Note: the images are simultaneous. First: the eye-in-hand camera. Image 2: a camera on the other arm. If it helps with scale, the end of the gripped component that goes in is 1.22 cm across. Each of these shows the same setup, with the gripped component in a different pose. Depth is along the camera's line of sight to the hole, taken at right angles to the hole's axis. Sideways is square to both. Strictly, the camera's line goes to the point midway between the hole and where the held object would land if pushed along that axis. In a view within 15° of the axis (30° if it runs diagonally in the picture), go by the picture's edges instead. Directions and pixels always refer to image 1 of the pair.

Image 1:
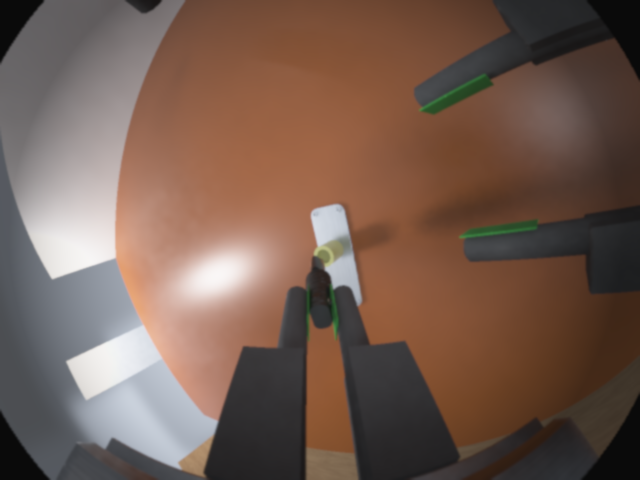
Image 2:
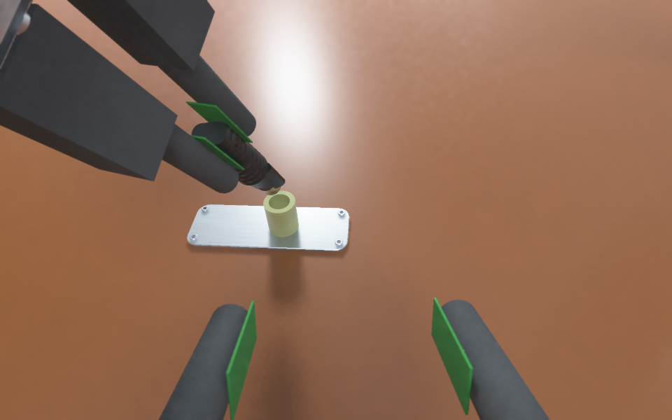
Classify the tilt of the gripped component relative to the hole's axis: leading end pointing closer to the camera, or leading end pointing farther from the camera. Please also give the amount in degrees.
farther, 24°
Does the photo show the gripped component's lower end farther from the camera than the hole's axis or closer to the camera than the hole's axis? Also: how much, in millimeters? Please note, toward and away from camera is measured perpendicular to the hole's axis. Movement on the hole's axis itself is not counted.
0.0 mm
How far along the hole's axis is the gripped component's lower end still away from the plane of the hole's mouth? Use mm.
14.2 mm

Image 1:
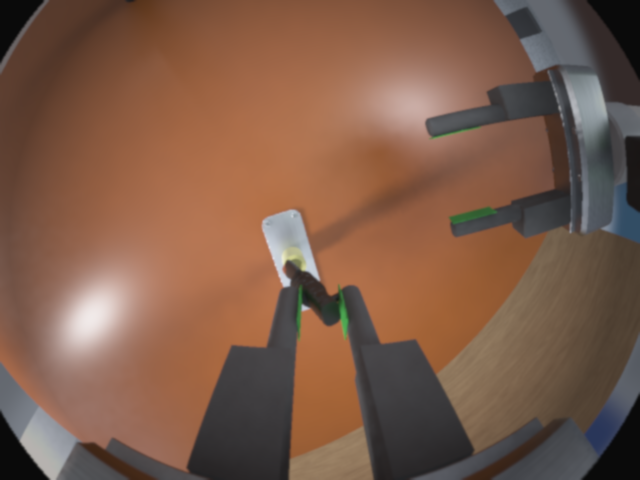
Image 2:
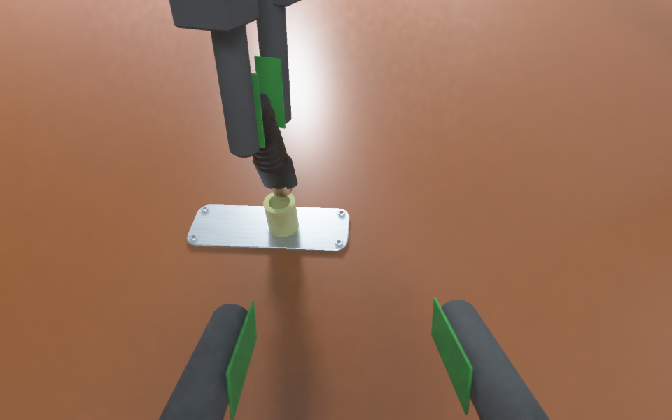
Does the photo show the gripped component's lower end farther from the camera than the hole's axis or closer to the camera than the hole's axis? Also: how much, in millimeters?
closer, 1.7 mm
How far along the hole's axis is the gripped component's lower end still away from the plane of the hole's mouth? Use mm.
5.3 mm

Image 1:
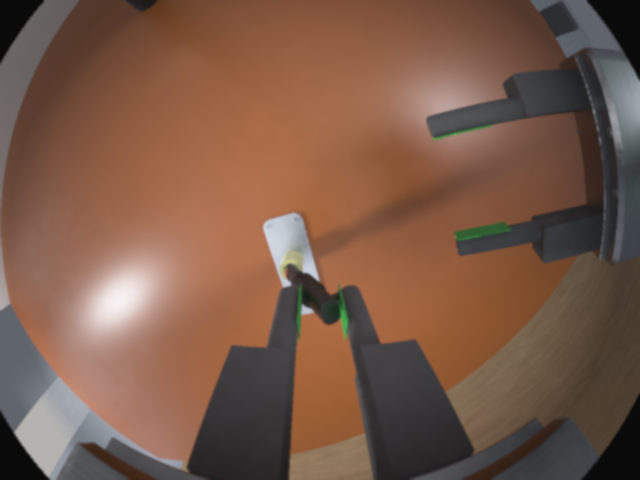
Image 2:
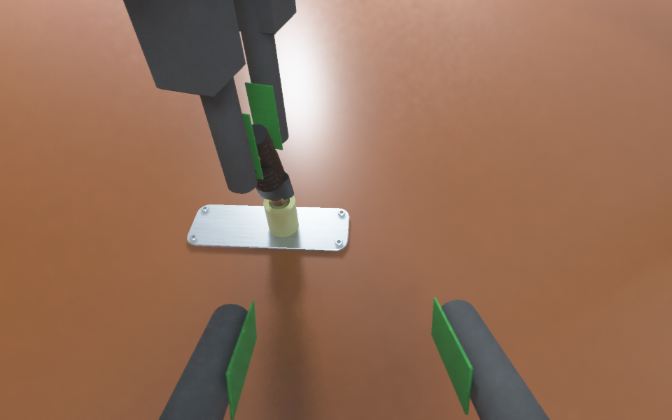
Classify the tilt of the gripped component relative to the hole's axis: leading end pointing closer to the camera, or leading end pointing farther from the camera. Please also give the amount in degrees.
farther, 11°
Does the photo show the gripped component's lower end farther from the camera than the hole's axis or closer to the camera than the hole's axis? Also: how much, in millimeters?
farther, 0.2 mm
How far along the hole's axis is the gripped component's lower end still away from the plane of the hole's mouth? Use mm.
3.0 mm

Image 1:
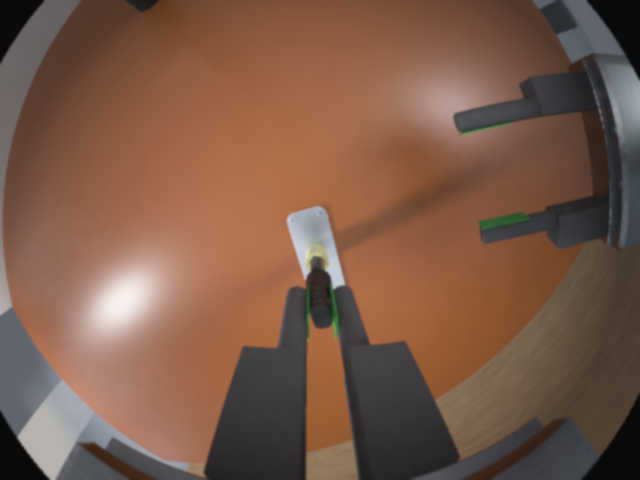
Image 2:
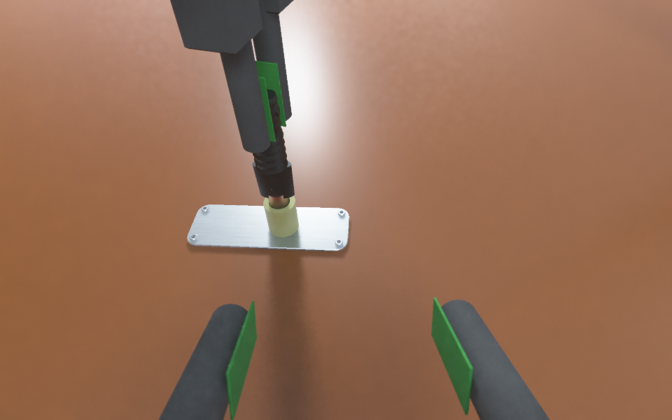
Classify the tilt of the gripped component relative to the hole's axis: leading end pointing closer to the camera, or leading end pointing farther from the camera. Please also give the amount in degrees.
0°
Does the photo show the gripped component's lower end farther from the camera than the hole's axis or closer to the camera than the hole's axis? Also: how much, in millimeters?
farther, 0.3 mm
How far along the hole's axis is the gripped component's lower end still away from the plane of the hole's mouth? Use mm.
0.1 mm

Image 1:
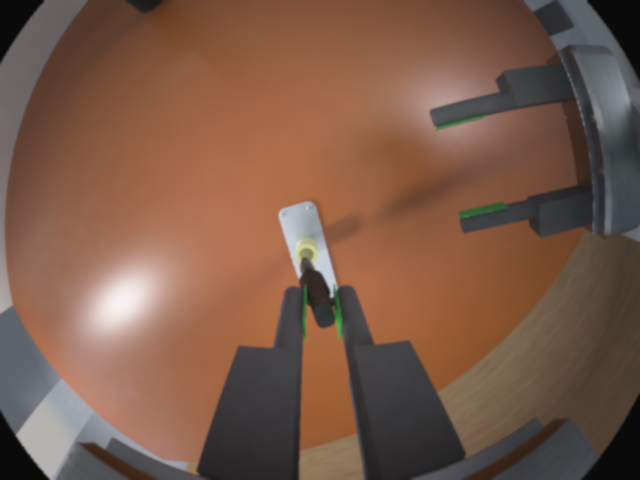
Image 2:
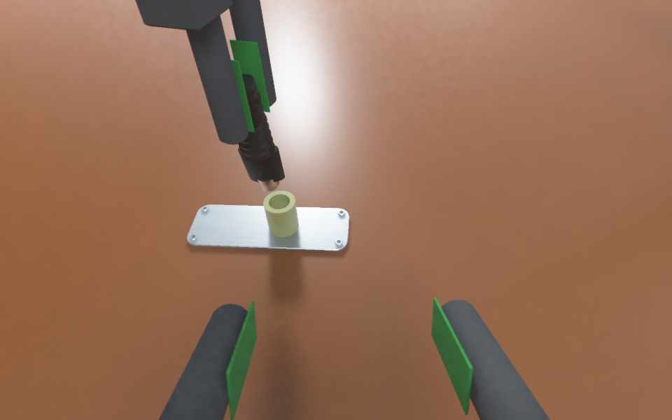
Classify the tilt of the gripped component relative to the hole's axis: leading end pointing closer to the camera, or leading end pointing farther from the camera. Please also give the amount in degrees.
farther, 1°
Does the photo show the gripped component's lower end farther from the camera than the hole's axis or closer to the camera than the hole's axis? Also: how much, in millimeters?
farther, 4.6 mm
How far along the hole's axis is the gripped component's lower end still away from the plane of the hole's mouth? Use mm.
13.5 mm
